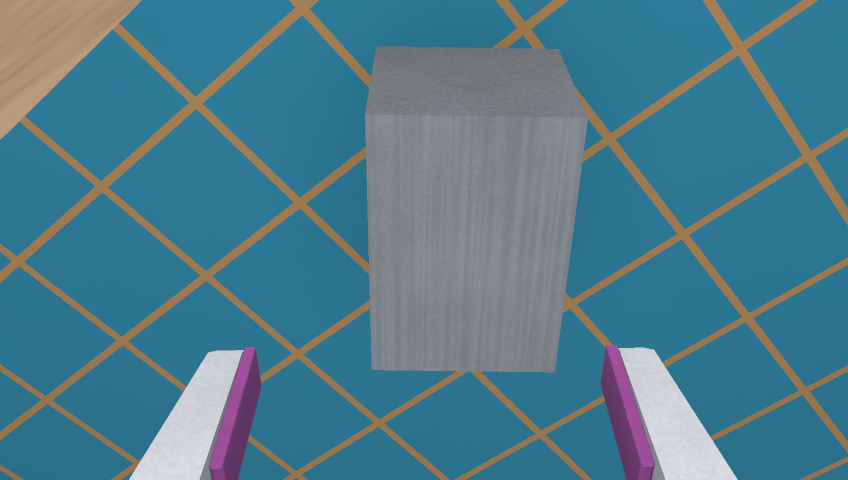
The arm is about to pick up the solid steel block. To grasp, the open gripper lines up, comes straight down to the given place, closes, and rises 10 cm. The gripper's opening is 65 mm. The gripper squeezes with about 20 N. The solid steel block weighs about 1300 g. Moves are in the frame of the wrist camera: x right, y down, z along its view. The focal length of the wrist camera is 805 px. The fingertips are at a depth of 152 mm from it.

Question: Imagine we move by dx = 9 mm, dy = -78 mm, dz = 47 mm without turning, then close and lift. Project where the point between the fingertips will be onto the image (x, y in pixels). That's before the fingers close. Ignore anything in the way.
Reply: [464, 21]

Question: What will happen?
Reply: The fingers miss it, and close on air.

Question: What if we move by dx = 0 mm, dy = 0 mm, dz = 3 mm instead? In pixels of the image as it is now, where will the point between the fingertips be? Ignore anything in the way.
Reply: [429, 362]

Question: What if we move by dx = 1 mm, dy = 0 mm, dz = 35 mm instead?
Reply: [431, 341]

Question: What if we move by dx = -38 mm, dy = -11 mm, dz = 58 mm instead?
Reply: [285, 290]

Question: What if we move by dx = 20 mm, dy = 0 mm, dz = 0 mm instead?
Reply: [535, 365]
